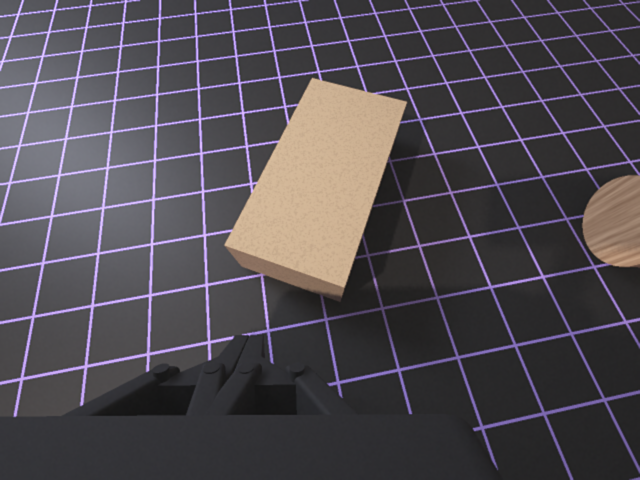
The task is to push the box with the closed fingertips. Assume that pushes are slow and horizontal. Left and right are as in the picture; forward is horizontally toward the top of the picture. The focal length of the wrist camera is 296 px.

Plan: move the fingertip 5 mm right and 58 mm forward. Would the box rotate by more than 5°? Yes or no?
Yes
